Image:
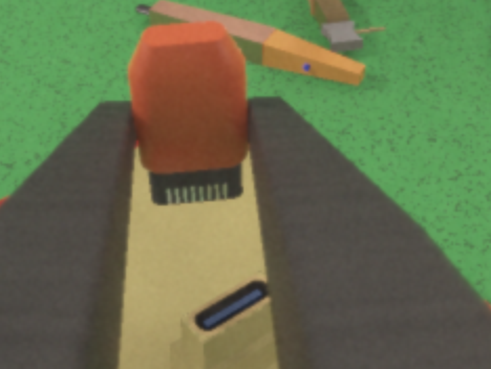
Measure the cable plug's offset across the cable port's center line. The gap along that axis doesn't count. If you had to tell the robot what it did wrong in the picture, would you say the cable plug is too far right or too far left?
I'd say it's too far left.
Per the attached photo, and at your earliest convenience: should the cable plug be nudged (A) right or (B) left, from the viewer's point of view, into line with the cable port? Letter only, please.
A
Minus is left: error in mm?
-5.8 mm
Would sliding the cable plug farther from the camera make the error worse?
Yes
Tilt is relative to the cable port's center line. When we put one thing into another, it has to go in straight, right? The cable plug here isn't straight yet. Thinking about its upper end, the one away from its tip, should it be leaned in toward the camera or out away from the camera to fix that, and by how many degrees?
In toward the camera, 2 degrees.
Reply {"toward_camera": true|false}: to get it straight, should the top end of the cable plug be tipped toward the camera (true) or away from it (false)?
{"toward_camera": true}
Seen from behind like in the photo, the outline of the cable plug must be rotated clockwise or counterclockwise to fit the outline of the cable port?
counterclockwise
